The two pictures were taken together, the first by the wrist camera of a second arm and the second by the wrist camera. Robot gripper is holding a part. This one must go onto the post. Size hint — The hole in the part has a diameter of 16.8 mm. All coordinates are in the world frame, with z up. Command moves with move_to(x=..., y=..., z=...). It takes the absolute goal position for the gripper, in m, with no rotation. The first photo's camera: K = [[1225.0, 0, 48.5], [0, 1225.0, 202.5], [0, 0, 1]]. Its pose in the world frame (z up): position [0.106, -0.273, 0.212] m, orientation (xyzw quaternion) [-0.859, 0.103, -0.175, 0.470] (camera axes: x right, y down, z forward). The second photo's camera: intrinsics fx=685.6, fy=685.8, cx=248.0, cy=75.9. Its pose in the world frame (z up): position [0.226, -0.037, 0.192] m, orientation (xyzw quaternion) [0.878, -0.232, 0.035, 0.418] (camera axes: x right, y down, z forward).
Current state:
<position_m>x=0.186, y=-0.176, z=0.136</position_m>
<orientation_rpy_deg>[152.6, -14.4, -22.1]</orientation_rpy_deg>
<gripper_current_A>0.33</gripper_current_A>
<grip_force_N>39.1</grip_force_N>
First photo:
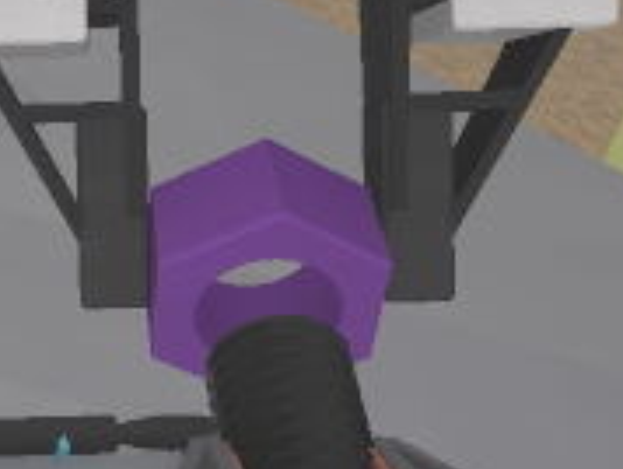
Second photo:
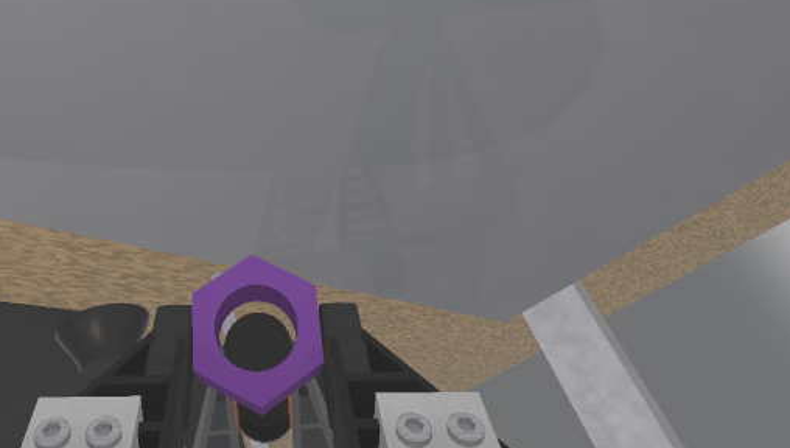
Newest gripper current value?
0.33 A
